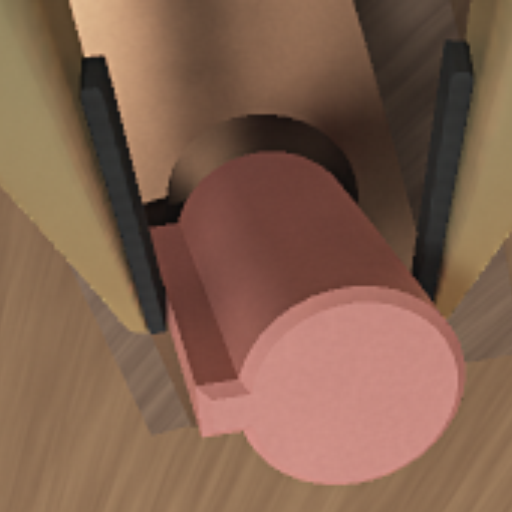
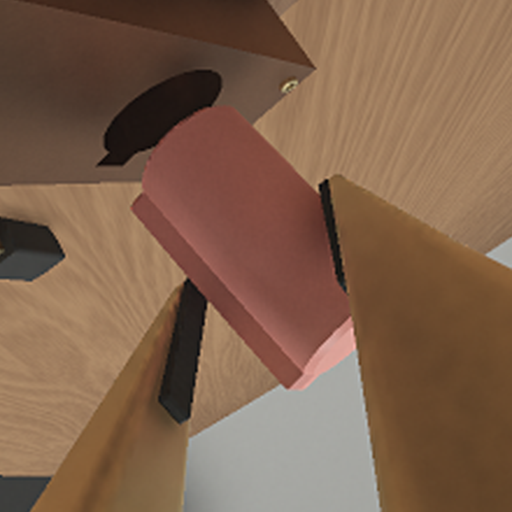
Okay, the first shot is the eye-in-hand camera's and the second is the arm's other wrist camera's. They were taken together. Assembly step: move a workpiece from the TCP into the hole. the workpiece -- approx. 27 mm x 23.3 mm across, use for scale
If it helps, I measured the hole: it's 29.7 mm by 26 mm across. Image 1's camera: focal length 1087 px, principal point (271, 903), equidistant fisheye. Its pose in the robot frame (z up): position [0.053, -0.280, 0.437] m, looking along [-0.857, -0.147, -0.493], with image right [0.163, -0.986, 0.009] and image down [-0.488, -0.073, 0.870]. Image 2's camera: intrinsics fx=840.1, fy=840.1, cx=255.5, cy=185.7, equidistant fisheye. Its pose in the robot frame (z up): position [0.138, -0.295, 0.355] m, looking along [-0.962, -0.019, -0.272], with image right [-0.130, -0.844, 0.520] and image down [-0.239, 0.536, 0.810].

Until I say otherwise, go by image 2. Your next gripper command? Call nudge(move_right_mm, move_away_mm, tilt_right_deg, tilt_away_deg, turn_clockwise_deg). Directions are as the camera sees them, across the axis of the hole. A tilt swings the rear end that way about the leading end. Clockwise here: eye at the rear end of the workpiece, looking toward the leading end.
nudge(-0.5, -1.1, -10, 6, -14)
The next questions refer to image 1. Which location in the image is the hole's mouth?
(262, 198)
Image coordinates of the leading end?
(264, 229)
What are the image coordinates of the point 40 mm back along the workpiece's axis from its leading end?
(338, 362)
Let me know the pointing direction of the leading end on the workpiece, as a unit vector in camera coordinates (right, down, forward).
[-0.19, -0.82, 0.54]
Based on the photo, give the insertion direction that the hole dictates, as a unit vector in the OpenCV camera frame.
[-0.01, -0.87, 0.49]
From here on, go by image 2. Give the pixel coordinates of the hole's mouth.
(163, 113)
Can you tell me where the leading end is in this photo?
(188, 148)
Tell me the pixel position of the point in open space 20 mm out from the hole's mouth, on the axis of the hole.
(217, 199)
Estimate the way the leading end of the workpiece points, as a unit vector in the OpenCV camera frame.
[-0.64, -0.68, 0.35]
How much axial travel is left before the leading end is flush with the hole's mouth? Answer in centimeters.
0.82 cm
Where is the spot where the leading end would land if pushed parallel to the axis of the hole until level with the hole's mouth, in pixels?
(166, 114)
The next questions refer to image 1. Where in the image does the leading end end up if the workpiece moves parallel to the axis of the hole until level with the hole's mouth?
(264, 205)
